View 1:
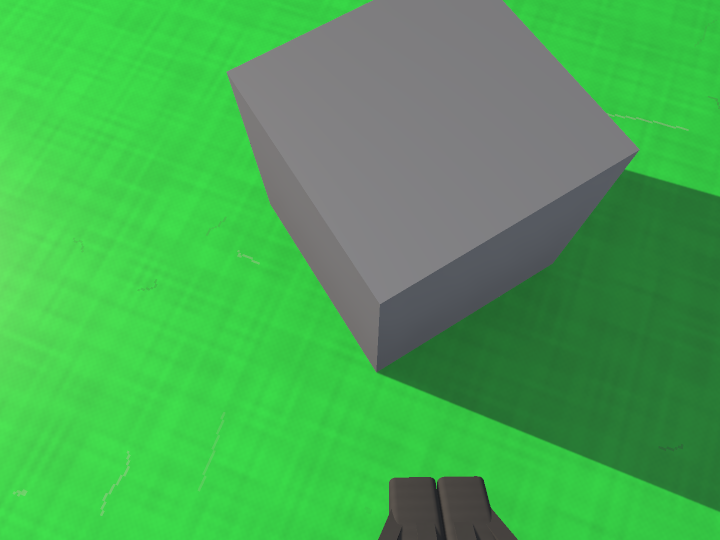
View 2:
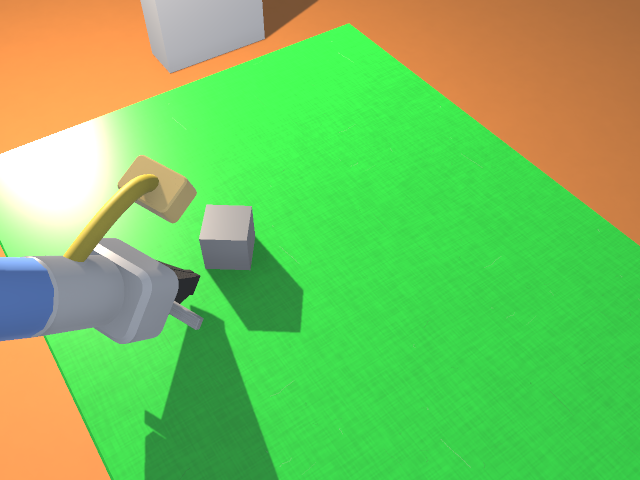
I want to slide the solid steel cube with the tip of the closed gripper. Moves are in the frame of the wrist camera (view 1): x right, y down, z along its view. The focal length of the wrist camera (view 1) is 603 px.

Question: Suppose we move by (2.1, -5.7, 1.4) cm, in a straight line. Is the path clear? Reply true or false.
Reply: false

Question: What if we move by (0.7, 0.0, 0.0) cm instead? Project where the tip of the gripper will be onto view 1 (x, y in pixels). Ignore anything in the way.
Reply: (480, 523)

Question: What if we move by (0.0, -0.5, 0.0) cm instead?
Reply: (436, 494)
